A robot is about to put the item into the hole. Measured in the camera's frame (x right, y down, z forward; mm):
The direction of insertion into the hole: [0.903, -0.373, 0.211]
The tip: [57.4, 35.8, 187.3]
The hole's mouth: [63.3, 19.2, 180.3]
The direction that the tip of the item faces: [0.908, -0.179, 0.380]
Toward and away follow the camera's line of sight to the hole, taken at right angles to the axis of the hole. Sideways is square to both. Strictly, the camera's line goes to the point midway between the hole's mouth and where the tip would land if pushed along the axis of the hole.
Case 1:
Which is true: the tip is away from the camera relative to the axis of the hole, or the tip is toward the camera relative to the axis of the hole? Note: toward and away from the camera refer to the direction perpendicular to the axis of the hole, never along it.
away
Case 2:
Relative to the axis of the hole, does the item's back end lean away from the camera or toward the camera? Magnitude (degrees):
toward, 13 degrees
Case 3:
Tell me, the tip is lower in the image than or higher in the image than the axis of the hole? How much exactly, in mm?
lower, 10.1 mm
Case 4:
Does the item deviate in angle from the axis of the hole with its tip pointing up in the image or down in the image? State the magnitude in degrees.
down, 7 degrees
